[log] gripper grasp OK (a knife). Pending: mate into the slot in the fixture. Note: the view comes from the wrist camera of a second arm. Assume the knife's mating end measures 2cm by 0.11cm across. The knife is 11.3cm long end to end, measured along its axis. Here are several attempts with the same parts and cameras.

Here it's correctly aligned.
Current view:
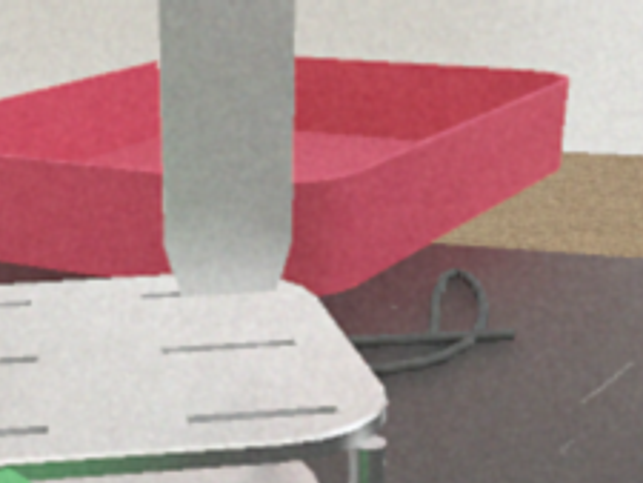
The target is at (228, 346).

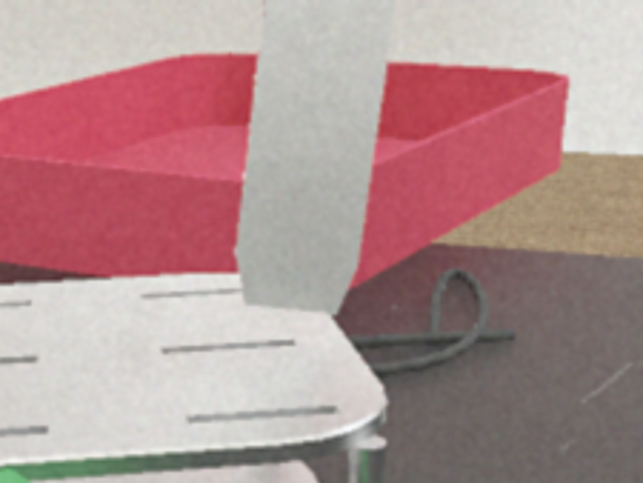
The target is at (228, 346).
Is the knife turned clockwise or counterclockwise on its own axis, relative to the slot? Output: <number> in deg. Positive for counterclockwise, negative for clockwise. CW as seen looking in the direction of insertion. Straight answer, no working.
-5
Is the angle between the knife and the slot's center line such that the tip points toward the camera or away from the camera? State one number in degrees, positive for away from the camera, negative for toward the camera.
-12
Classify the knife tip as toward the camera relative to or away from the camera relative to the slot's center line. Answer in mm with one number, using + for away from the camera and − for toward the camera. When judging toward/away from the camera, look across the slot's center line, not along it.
7
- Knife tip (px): (290, 309)
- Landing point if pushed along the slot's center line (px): (289, 333)

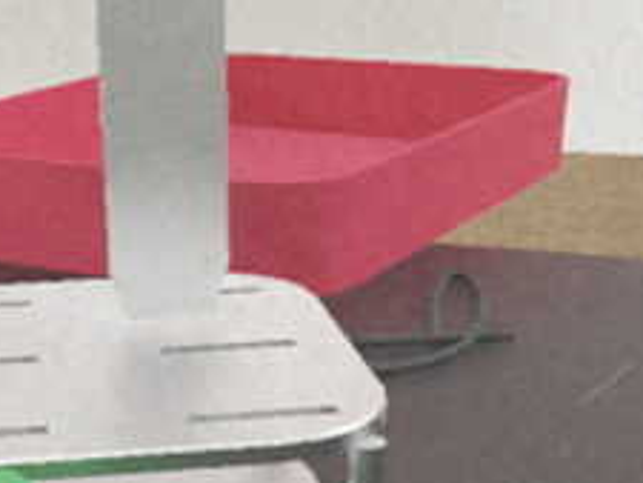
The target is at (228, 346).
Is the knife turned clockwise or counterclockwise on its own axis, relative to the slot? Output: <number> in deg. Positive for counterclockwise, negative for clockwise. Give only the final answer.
5
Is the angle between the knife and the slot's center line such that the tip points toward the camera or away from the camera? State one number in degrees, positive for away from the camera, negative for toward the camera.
2
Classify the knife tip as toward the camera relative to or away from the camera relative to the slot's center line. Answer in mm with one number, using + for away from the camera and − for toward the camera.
13
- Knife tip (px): (170, 315)
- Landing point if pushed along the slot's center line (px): (171, 323)
